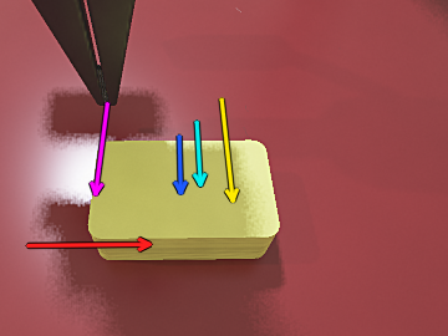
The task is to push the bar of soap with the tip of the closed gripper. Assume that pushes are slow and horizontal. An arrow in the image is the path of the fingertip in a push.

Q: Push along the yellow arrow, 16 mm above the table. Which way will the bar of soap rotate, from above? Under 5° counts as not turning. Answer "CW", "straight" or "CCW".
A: CW
